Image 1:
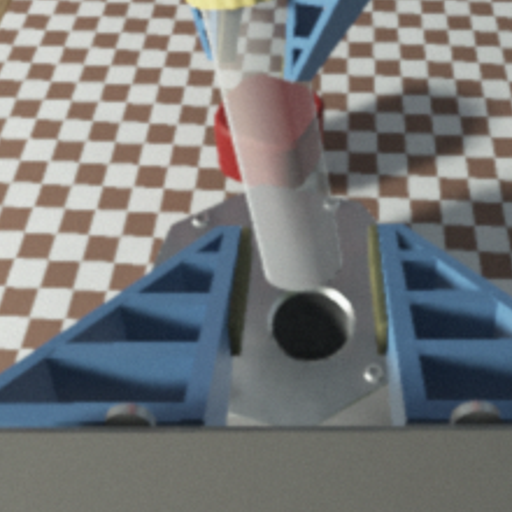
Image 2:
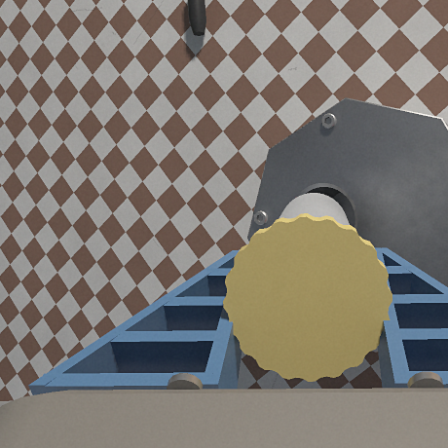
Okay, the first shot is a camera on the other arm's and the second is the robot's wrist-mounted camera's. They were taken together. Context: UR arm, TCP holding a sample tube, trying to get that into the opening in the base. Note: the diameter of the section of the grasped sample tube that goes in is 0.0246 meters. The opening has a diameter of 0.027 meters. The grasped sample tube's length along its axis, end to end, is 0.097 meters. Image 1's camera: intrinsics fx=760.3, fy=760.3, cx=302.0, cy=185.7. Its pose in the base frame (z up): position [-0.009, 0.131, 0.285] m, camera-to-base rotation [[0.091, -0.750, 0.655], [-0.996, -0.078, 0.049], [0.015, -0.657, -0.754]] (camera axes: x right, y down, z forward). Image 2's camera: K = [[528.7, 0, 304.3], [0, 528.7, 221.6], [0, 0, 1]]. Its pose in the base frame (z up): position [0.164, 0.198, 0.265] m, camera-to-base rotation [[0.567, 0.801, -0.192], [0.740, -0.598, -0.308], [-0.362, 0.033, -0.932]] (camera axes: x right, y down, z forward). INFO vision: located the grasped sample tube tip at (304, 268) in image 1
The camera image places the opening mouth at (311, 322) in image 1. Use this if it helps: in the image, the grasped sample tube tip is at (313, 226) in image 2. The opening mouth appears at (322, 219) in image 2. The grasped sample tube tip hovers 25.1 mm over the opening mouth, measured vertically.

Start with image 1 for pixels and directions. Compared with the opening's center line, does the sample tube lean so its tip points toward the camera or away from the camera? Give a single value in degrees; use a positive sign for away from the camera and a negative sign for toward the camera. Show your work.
Tip at (304, 268)
50 mm back along its center line: (275, 130)
If it were straight, that would be at (307, 161)
The difference has a component of 37.7 px away from the camera
At about 2.59 px/mm, that's 37.7 / 2.59 = 14.6 mm
Its back end leans asin(14.6 / 50) = 17° that way, so its tip points toward the camera
Answer: -17
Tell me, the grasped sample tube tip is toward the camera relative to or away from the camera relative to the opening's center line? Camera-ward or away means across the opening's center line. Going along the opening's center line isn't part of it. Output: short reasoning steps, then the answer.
Image 1: tip at (304, 268), opening at (311, 322)
Image 2: tip at (313, 226), opening at (322, 219)
Let g be the gap along the axis, d the offset away from image 1's camera, and s the offset to the right in image 1
s ≈ -2.9 mm
In image 1 it looks 17.0 mm out along the axis: 0.51 g + 0.86 d + 0.01 s = 17.0
In image 2 it looks 3.4 mm out along the axis: 0.33 g - 0.55 d + 0.77 s = 3.4
Solving: g = 25.2 mm, d = 4.9 mm
Answer: Away
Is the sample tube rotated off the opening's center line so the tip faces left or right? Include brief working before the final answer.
Tip at (304, 268)
50 mm back along its center line: (275, 130)
If it were straight, that would be at (307, 161)
The difference has a component of 34.2 px left
At about 3.6 px/mm, that's 34.2 / 3.6 = 9.5 mm
Its back end leans asin(9.5 / 50) = 11° that way, so its tip points right
Answer: Right
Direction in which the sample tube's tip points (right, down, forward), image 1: [0.17, 0.84, 0.51]
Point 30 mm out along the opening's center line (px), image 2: (294, 221)
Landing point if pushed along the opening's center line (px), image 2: (334, 223)
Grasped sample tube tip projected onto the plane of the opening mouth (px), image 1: (303, 310)
